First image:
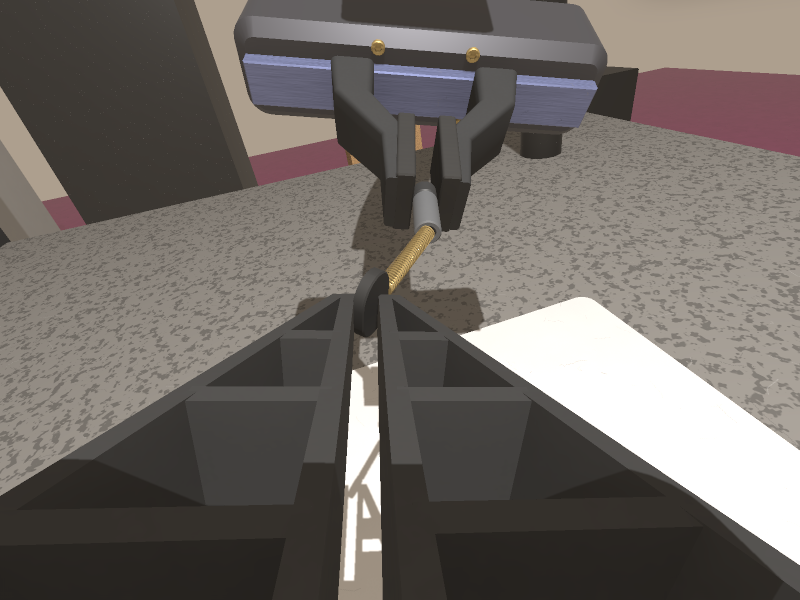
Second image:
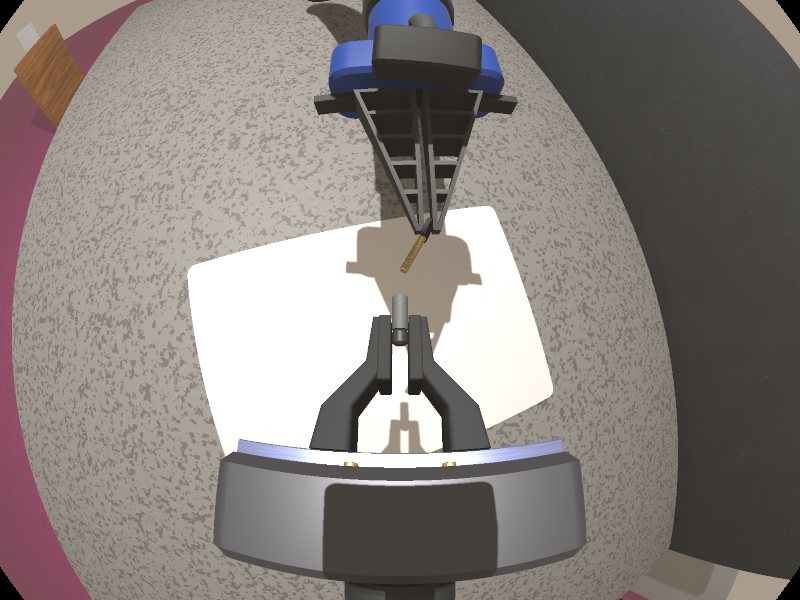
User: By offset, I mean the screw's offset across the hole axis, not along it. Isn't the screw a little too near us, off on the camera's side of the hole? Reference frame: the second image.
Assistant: Yes
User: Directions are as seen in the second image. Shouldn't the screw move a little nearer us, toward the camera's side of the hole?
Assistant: No
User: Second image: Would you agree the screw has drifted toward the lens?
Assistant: Yes
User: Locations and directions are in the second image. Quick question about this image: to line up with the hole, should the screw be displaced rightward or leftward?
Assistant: It should be displaced leftward.
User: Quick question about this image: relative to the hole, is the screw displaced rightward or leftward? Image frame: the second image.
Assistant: It's displaced rightward.
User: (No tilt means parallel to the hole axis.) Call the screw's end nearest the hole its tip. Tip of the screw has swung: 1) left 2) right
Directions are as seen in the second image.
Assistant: 1
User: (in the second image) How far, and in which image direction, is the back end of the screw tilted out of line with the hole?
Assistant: 27° to the right
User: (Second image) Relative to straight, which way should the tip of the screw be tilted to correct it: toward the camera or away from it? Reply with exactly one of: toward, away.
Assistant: away
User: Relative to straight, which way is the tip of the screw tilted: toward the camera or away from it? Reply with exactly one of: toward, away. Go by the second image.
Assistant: toward
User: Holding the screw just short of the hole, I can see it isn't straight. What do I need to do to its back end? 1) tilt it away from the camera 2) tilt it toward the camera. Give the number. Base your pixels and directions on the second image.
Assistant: 2
